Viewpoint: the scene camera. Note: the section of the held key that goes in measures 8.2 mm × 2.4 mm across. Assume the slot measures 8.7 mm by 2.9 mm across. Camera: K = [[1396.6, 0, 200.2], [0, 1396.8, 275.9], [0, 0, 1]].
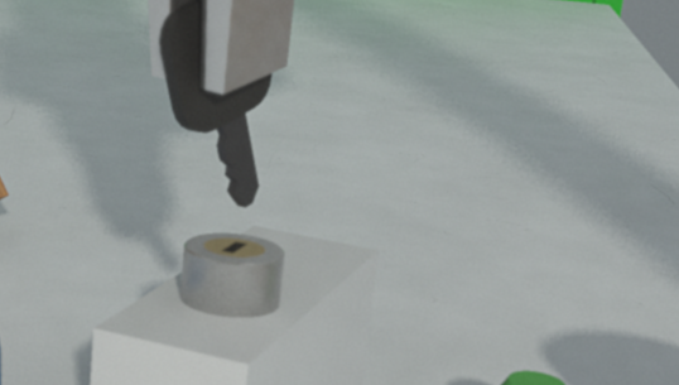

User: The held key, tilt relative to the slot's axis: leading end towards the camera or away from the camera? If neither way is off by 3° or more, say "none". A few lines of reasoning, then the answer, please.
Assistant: If it were straight, the held key would be seen about 75° from end-on
It's seen about 66° from end-on
Its tail end leans 75 - 66 = 9° towards the camera, so its leading end points away from the camera
Answer: Away
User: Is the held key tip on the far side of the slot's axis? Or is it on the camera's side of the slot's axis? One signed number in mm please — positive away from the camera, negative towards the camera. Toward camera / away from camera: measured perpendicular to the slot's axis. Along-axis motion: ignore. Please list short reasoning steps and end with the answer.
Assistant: Leading end at (245, 204), slot at (234, 247)
Gap along the axis ≈ 11.6 mm
Pushed straight in, it lands at (240, 254)
Its miss has a component of 5.9 px towards the camera
Scale that way ≈ 1.32 px/mm
Offset = 5.9 / 1.32 = 4.5 mm
Answer: -4.5
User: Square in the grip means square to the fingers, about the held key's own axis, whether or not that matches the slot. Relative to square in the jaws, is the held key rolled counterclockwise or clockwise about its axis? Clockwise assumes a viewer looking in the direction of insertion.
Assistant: Clockwise
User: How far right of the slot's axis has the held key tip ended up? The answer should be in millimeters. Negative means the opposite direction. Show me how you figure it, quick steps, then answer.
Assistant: Leading end at (245, 204), slot at (234, 247)
Gap along the axis ≈ 11.6 mm
Pushed straight in, it lands at (240, 254)
Its miss has a component of 6.7 px right
Scale that way ≈ 4.42 px/mm
Offset = 6.7 / 4.42 = 1.5 mm
Answer: 1.5
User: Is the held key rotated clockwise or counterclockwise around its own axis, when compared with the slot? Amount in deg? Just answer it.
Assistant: Clockwise, 22°
